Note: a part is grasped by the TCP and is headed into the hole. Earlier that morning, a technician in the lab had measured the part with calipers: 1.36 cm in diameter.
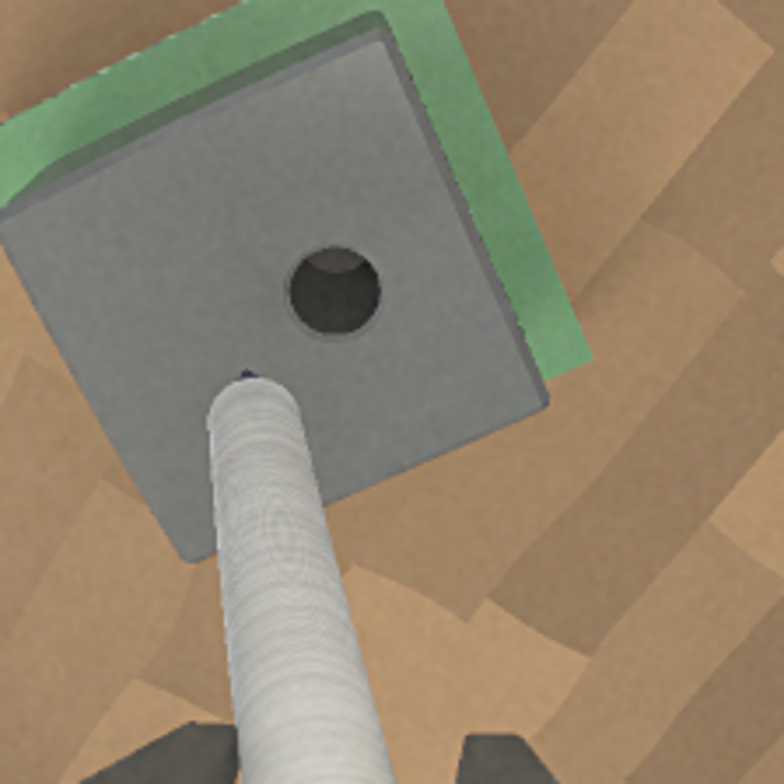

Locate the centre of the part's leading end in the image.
(247, 373)

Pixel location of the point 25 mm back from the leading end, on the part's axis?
(256, 435)

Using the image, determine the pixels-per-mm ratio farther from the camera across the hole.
5.7

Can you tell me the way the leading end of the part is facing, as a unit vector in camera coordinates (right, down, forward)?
[-0.31, -0.36, 0.88]

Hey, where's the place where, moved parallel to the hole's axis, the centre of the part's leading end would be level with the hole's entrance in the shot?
(252, 347)

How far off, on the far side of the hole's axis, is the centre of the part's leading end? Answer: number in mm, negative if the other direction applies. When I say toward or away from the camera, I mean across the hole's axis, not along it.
11

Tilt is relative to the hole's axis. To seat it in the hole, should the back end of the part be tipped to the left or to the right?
left

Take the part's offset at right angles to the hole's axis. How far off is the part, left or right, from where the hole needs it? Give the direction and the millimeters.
13 mm left

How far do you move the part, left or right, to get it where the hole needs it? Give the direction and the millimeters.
13 mm right
